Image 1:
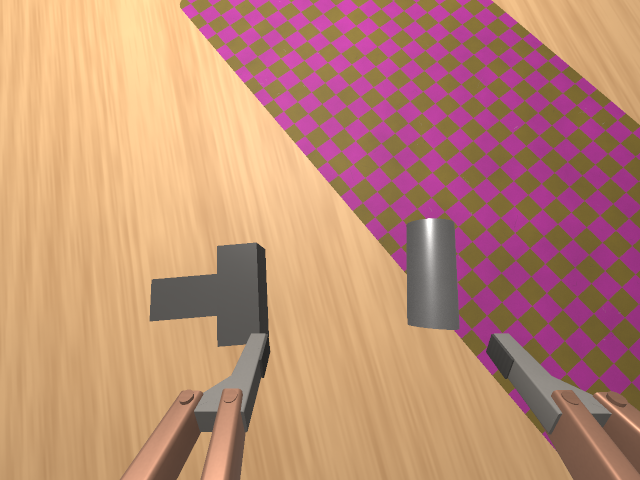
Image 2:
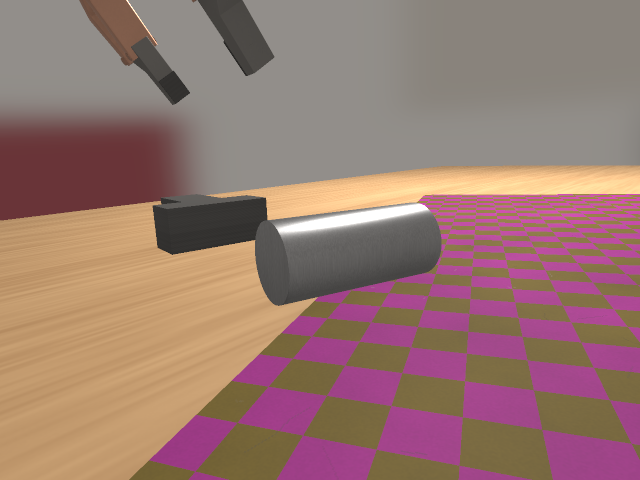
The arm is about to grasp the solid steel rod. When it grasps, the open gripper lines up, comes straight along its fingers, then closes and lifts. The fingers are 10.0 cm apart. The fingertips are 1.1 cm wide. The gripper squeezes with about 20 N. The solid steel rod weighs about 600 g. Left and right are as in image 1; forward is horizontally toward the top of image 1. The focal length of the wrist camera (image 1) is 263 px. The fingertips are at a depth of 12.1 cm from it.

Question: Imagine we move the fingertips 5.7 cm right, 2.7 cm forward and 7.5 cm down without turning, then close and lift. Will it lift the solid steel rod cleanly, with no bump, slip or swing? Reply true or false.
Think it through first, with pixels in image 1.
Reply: Open fingertips: (366, 287) and (499, 286)
Their height above the table: 1.9 cm
Way in: clear.
The fingers overlap it by 2.3 cm from their tips.
Width at the pads: 3.5 cm
Once gripped, the pads press on it about 5° from head-on.
Weight: about 600 g
Center of mass: (431, 273)
The pads can hold that.
Answer: true

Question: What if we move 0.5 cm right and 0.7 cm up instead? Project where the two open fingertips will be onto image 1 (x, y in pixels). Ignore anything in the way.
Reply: (276, 345) and (508, 345)

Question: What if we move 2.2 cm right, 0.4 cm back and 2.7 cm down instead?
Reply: (319, 341) and (501, 341)

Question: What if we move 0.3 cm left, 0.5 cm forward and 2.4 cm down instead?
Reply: (273, 325) and (455, 325)

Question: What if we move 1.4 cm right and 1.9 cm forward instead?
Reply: (300, 299) and (513, 299)
